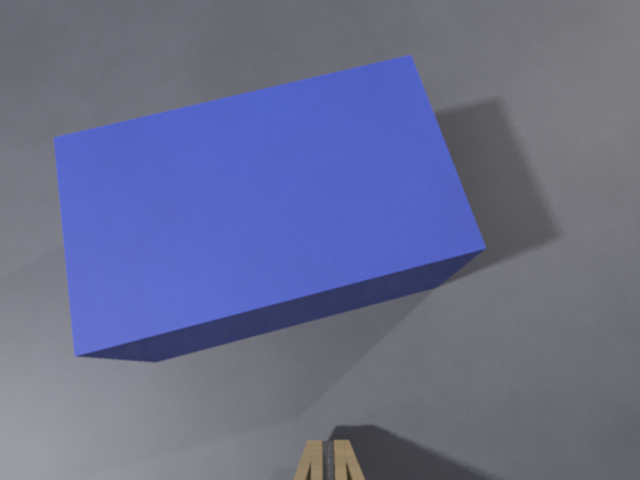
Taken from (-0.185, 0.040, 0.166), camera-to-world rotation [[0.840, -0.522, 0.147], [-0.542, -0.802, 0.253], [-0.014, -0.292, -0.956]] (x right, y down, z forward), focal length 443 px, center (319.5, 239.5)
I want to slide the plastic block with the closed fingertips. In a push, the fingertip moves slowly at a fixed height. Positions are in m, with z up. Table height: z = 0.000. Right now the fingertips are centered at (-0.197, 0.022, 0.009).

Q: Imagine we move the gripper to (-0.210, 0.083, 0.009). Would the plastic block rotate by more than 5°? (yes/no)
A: yes
